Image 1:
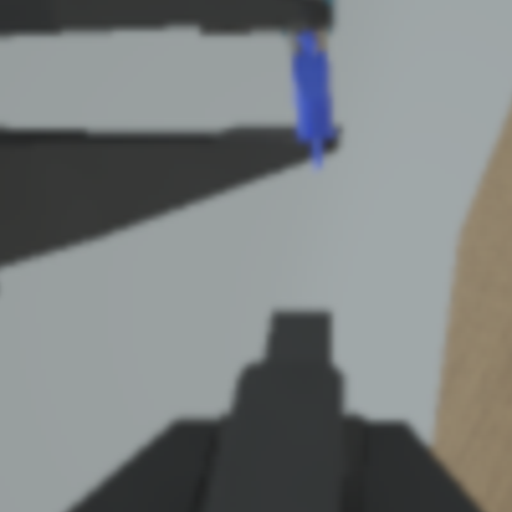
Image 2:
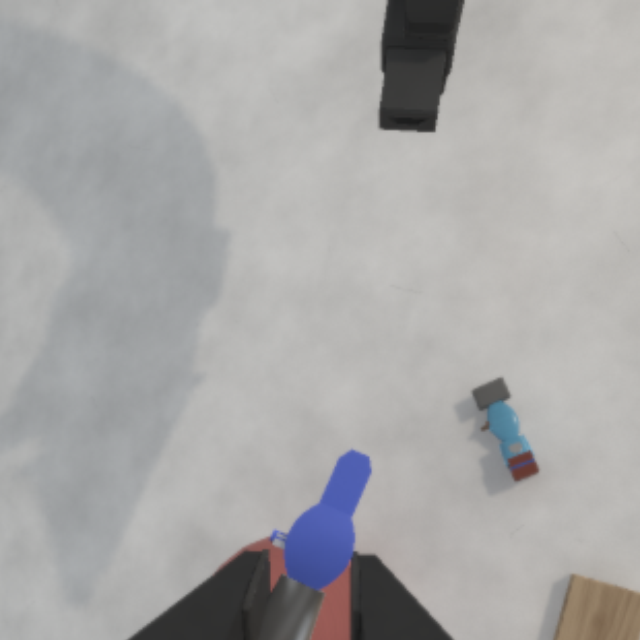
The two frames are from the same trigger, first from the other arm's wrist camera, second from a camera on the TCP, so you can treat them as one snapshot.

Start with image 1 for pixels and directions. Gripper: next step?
Tilt the grasped insert's rear end 7° to the right and 14° further from the camera, pivoting on its tip. Twist it 4° anticlockwise, as seen from its rear end. Move the grasped insert 1.2 mm to the right. Then guide it straight in.
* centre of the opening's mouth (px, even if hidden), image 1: [302, 370]
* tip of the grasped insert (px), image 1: [318, 159]
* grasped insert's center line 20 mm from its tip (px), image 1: [312, 92]
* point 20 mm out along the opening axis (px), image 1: [312, 284]
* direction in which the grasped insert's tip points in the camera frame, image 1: [0.07, 0.61, -0.79]
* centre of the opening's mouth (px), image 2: [407, 122]
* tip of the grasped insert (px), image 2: [360, 453]
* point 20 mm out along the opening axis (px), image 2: [393, 218]
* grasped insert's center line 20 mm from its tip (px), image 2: [317, 550]
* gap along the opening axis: 67.1 mm
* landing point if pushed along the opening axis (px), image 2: [408, 116]
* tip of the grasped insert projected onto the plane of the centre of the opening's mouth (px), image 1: [287, 370]
